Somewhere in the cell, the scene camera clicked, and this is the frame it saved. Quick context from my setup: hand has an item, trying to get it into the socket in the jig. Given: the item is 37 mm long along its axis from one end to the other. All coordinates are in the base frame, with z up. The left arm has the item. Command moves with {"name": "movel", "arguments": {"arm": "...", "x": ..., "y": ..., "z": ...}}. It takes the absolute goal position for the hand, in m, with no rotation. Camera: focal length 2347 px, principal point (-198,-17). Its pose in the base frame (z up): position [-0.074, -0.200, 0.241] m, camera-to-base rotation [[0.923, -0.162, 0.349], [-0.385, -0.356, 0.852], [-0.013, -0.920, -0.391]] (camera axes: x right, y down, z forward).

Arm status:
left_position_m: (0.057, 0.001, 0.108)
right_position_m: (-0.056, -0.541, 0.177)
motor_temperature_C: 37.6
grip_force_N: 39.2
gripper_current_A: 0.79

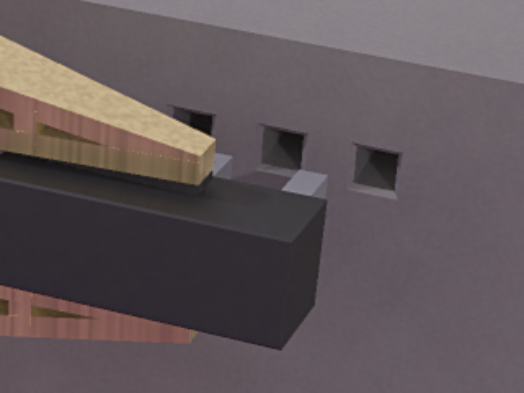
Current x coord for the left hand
0.057 m
